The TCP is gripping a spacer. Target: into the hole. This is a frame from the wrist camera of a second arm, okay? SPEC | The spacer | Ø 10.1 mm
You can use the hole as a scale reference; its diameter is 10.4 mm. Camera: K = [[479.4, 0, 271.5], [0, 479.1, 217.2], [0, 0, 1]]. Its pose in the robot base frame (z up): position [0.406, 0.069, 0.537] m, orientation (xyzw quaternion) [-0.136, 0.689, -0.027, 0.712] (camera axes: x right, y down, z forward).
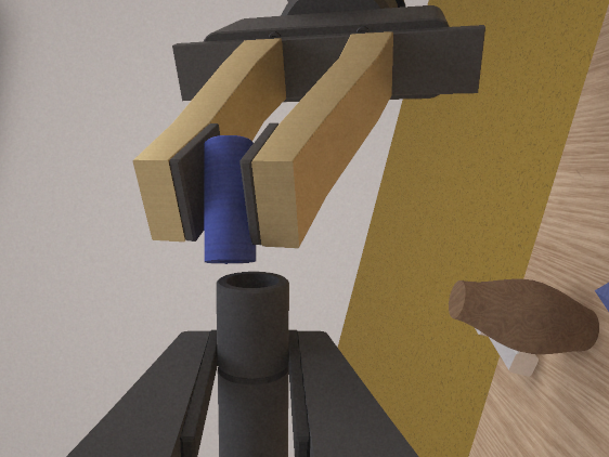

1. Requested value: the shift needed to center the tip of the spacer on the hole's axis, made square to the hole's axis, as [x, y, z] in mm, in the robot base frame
[-0.2, -1.0, -4.2]
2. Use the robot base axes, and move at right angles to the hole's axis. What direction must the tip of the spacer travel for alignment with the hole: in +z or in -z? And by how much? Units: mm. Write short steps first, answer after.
Move right ≈ 4.3 mm, along [0.11, -0.22, -0.97]
Move away from the camera ≈ -0.7 mm, along [0.99, 0.03, 0.11]
z: 4.3 × -0.97 + -0.7 × 0.11 = -4.2 mm
=> -z, 4.2 mm
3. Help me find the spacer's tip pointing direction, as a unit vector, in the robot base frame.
[-0.32, 0.91, -0.25]
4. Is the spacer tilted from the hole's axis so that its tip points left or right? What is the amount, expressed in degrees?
0 degrees
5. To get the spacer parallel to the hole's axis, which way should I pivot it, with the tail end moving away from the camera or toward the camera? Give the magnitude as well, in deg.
Toward, 19 degrees
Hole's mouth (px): (252, 280)
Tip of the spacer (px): (230, 261)
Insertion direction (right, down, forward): [0.00, 0.99, 0.15]
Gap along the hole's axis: 3.6 mm
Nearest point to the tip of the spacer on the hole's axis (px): (252, 262)
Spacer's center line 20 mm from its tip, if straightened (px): (228, 158)
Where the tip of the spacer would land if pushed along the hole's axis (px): (230, 279)
